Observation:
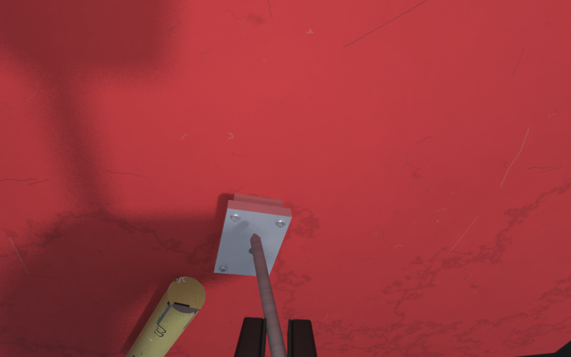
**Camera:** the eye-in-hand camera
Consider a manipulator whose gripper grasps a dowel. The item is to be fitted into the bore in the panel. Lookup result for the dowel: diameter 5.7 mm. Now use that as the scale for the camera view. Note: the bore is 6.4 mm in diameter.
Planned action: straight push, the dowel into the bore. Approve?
Not yet. Swing the dowel's tail end 8° left, pivoting on its tip. Move the dowel 0.7 mm left and 28.1 mm away from the camera. Then slide it straight in.
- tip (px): (254, 234)
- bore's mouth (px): (253, 250)
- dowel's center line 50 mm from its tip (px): (272, 325)
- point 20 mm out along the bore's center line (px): (254, 278)
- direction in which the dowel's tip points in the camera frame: [-0.23, -0.56, 0.79]
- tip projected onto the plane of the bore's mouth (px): (254, 218)
